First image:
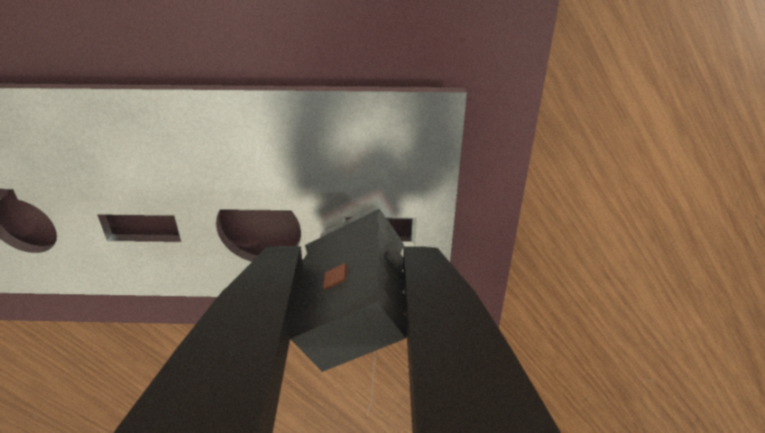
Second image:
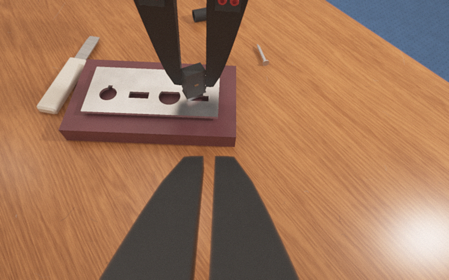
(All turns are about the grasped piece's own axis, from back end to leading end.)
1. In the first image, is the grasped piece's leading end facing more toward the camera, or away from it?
Away

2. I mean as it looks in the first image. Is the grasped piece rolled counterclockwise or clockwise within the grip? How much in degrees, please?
30° counterclockwise

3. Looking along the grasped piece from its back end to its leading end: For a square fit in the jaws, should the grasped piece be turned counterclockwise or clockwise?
Clockwise

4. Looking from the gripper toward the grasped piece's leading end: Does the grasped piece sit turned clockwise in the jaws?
No
